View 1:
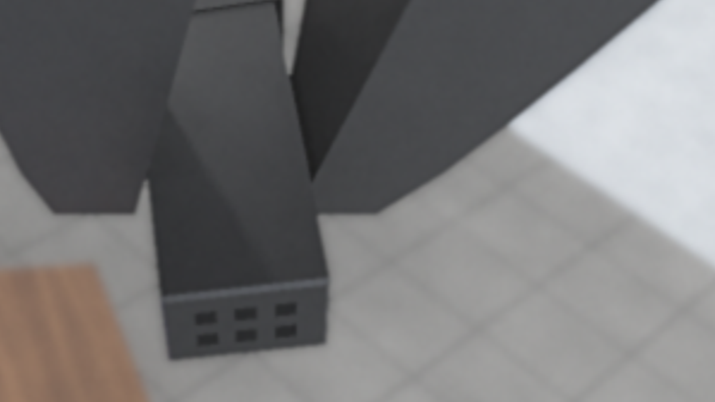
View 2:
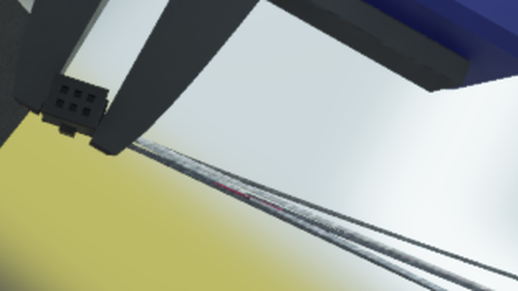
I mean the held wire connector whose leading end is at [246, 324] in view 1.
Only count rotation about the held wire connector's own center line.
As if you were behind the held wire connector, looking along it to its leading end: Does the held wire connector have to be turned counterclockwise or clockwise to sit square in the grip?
Counterclockwise
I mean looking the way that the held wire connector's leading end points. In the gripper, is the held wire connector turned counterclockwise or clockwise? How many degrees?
Clockwise, 11 deg
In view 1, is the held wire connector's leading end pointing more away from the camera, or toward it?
Toward
